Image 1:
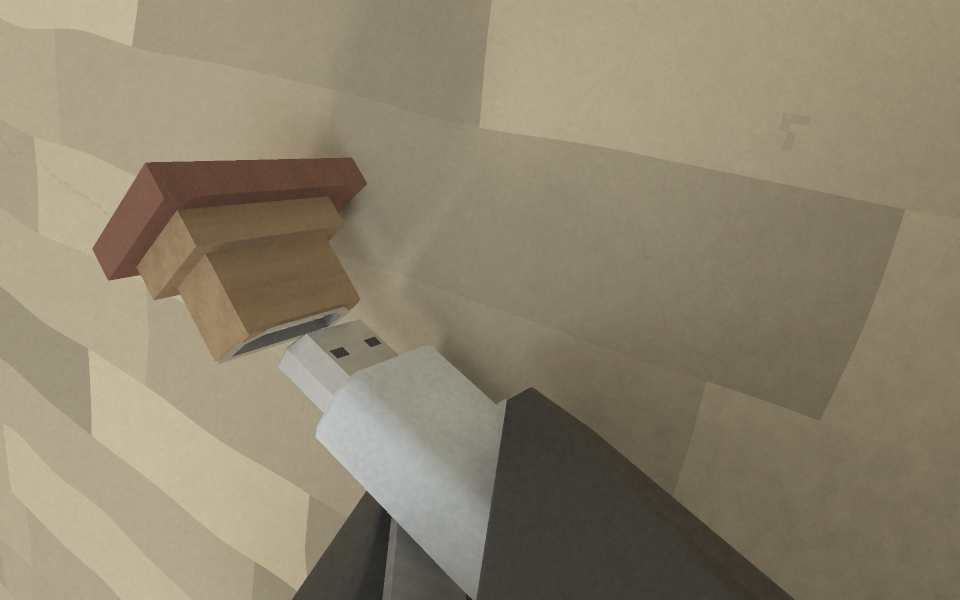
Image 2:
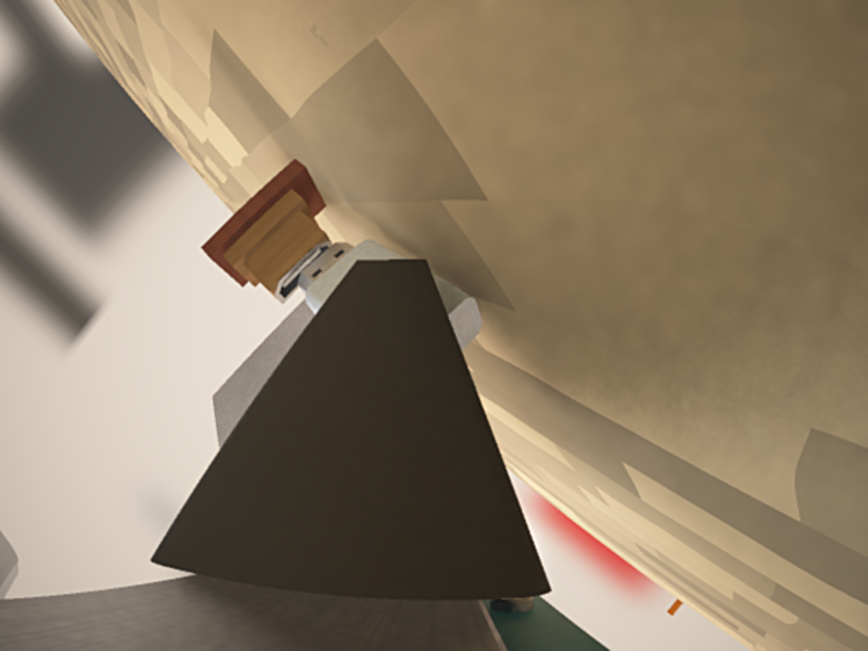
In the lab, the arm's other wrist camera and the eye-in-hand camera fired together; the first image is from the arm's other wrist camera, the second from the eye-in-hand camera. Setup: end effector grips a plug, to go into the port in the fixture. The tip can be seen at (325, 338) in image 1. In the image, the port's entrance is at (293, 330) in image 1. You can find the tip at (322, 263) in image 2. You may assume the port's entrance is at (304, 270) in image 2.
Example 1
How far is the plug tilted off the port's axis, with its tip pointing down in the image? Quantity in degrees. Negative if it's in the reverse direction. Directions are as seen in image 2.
+4

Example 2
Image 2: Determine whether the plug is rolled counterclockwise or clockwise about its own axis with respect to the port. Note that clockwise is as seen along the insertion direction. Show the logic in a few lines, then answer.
Across its tip, its midline runs from (297, 285) to (346, 243)
Matched to the port, that would run from (299, 287) to (345, 240)
So it's rolled about 6° clockwise
=> Clockwise

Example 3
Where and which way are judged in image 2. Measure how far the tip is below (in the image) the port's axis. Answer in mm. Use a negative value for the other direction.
-3.7

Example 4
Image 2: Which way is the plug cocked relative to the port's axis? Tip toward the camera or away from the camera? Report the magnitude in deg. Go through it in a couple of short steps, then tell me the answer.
If it were straight, the plug would be seen about 58° from end-on
It's seen about 38° from end-on
Its rear end leans 58 - 38 = 20° toward the camera, so its tip points away from the camera
=> Away, 20°

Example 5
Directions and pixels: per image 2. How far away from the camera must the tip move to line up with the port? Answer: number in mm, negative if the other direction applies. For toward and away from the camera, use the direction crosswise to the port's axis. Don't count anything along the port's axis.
-0.2

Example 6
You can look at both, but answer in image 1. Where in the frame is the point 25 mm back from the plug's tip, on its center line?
(473, 480)

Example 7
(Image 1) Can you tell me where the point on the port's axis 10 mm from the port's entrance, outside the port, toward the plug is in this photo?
(333, 404)

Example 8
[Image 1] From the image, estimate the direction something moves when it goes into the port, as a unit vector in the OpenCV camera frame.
[-0.50, -0.85, 0.13]

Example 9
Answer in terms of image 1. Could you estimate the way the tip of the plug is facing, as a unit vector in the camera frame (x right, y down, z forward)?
[-0.73, -0.62, 0.30]

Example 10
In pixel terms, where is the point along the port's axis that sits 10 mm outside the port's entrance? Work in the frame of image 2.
(333, 298)

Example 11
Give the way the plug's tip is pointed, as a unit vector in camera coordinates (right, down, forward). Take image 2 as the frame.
[-0.67, -0.45, 0.59]

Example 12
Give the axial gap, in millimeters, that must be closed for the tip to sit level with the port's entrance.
2.2 mm

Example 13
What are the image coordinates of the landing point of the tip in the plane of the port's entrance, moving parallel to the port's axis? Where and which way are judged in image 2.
(316, 257)

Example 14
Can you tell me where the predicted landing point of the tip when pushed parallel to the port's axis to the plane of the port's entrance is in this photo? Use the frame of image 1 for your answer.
(317, 323)

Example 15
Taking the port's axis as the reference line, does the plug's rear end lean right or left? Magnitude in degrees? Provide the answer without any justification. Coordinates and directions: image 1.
Right, 15°

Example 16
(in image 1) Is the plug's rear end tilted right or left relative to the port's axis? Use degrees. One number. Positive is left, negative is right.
-15
